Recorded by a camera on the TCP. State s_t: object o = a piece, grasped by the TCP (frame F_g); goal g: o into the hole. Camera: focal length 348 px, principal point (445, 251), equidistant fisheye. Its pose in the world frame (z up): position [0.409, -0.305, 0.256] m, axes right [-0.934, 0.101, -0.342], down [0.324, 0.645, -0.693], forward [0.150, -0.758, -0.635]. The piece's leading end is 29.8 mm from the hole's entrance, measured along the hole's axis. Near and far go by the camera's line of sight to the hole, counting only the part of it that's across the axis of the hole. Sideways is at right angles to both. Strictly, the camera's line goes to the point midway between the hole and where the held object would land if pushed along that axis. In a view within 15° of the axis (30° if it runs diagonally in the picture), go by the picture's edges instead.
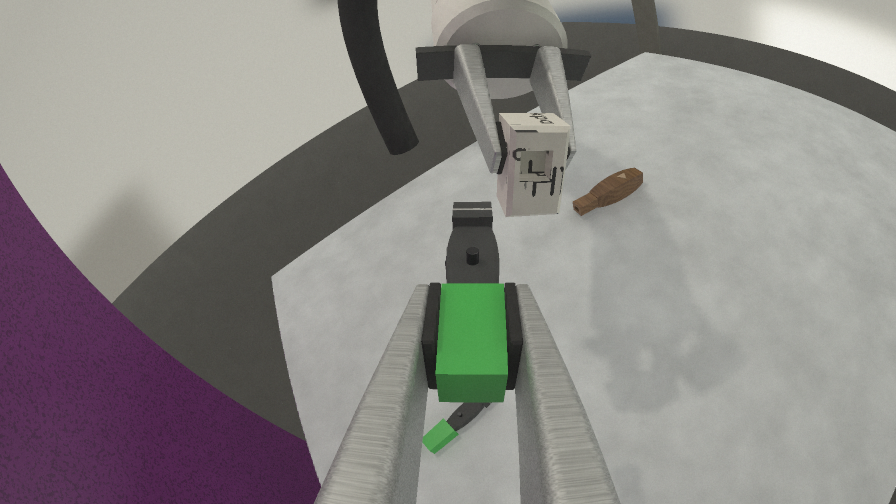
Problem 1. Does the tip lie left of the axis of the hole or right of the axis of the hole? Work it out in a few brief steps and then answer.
Tip at (472, 217), hole at (536, 166)
Gap along the axis ≈ 29.8 mm
Pushed straight in, it lands at (462, 179)
Its miss has a component of 72.3 px left
Scale that way ≈ 2.38 px/mm
Offset = 72.3 / 2.38 = 30.4 mm
Final answer: Left
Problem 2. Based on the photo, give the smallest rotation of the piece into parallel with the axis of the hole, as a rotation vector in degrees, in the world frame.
[-5, 0, 7]
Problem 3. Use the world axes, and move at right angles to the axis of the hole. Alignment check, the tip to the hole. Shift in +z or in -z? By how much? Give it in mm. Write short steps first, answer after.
Move right ≈ 30.3 mm, along [-0.99, -0.01, 0.15]
Move away from the camera ≈ 10.1 mm, along [-0.15, 0.06, -0.99]
z: 30.3 × 0.15 + 10.1 × -0.99 = -5.5 mm
Final answer: 5.5 mm -z
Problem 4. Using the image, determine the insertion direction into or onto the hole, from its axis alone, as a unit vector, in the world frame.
[0.00, -1.00, -0.06]
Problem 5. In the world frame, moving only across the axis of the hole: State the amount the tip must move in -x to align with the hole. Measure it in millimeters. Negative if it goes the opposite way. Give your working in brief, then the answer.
Move right ≈ 30.3 mm, along [-0.99, -0.01, 0.15]
Move away from the camera ≈ 10.1 mm, along [-0.15, 0.06, -0.99]
x: 30.3 × -0.99 + 10.1 × -0.15 = -31.5 mm
Final answer: 31.5
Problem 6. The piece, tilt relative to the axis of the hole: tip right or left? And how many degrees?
6° right
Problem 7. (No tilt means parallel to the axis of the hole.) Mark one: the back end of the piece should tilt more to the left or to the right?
right
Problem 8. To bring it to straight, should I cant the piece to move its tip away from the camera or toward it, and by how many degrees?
Tip toward the camera, 6°
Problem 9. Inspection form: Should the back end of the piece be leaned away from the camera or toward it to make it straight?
The back end should be leaned 6° away from the camera.
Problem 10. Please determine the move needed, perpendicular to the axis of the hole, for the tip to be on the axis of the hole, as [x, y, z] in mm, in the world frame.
[-31.5, 0.3, -5.4]
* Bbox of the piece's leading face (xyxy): [454, 201, 490, 232]
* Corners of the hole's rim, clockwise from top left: (521, 151), (553, 150), (550, 180), (519, 182)
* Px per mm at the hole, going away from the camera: 2.1
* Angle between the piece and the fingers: 0°
